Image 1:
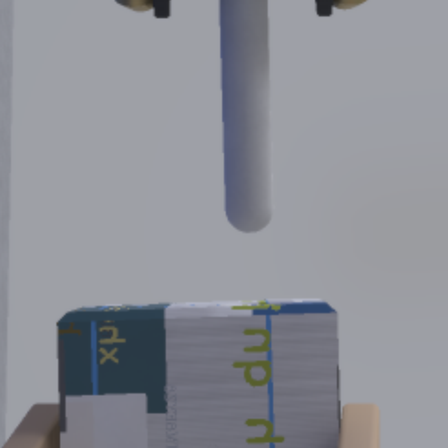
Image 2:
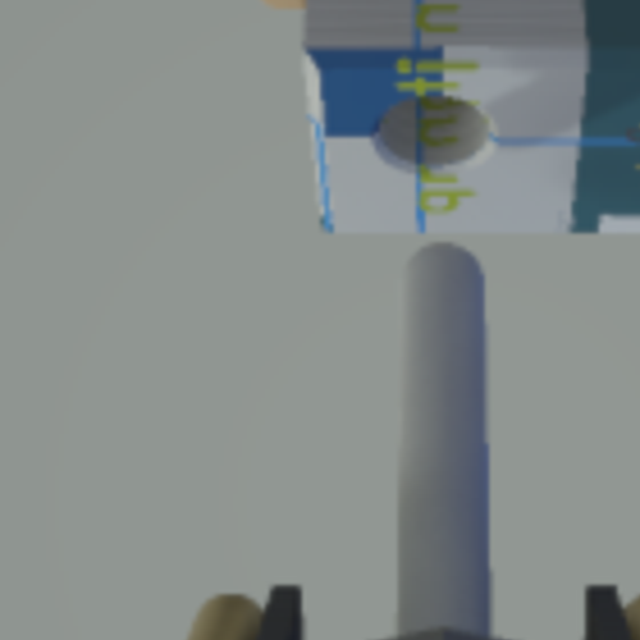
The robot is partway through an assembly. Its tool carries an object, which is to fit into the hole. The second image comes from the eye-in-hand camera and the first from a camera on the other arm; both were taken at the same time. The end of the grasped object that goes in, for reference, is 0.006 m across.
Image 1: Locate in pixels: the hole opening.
(257, 303)

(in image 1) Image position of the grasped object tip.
(250, 232)

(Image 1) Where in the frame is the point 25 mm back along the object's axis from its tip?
(244, 32)

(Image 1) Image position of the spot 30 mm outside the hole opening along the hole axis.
(250, 60)

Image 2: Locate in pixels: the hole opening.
(434, 137)

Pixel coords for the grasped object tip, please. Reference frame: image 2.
(442, 250)

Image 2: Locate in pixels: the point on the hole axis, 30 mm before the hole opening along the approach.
(434, 496)

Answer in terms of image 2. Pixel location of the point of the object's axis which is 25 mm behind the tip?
(443, 565)

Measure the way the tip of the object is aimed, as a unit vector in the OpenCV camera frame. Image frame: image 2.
[-0.01, -0.89, 0.45]

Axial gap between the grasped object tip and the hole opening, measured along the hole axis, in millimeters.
8.8 mm

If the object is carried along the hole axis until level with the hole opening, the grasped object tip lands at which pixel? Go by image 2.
(442, 157)

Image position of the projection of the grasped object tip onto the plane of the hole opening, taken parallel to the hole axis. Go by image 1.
(252, 302)

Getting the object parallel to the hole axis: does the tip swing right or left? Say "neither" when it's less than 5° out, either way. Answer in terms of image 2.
neither

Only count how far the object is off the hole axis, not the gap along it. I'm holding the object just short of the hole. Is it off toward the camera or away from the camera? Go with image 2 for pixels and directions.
It's off away from the camera.

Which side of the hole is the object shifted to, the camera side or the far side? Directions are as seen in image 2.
The far side, 2.4 mm.
